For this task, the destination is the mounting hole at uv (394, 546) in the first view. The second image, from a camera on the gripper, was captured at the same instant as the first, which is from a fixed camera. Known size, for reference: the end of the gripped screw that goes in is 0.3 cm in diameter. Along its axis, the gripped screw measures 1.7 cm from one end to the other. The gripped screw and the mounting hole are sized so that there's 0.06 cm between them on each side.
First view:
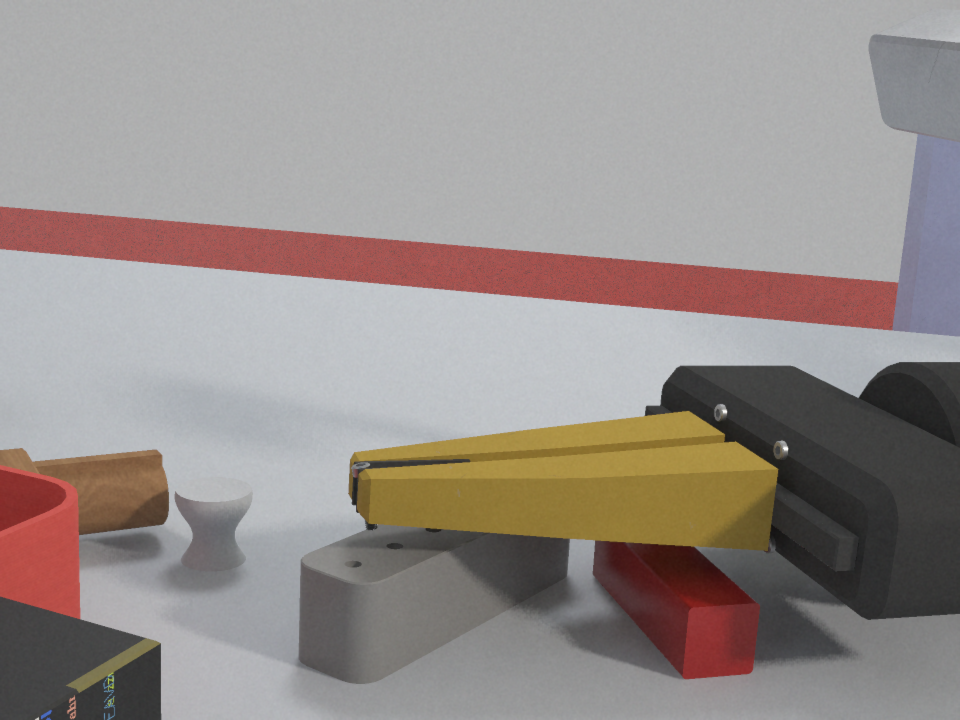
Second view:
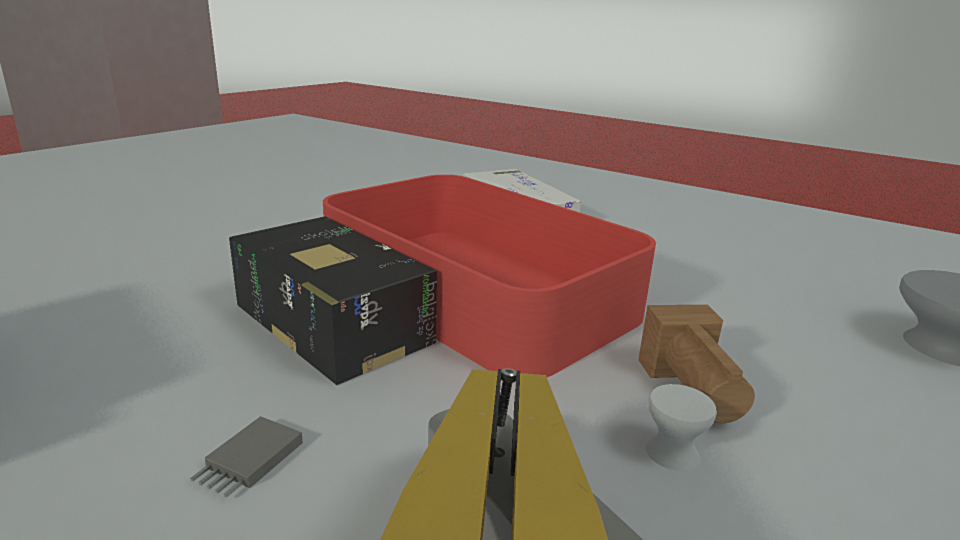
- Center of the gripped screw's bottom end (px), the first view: (371, 528)
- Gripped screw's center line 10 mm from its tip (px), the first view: (365, 490)
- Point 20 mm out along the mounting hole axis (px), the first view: (397, 469)
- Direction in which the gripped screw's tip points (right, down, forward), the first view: [0.15, 0.97, 0.19]
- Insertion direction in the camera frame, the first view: [-0.05, 0.97, 0.24]
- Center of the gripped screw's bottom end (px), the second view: (499, 424)
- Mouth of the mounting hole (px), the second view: (497, 452)
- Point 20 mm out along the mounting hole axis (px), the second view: (501, 392)
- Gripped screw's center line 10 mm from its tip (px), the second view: (505, 392)
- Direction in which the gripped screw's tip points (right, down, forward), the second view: [-0.15, 0.96, 0.22]
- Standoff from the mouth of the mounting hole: 4.9 mm
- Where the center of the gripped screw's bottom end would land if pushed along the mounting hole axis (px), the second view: (499, 438)
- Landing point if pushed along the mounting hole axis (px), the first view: (371, 547)
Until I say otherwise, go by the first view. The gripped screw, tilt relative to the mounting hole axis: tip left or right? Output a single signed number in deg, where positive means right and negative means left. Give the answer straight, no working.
11
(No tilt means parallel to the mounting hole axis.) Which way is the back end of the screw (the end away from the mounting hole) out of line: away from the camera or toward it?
Away from the camera
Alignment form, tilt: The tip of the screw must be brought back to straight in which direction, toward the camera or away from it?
The tip must be brought back 3° away from the camera.
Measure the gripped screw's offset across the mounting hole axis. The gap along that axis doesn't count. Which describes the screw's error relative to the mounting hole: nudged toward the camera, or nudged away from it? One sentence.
It's nudged toward the camera.
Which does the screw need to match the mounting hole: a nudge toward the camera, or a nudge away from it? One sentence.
It needs a nudge away from the camera.
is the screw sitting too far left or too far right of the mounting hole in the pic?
too far left
